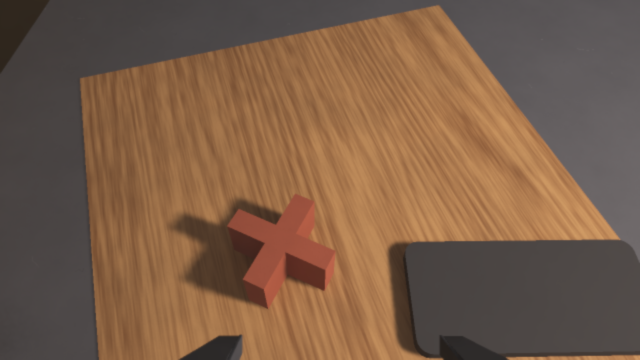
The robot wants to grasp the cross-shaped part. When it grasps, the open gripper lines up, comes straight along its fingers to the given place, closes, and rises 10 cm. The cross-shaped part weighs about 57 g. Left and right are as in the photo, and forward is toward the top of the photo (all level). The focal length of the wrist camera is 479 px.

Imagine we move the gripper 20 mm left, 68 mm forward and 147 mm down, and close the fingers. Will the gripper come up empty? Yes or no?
Yes

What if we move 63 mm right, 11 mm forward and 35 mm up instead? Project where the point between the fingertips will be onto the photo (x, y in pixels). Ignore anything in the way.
(574, 268)
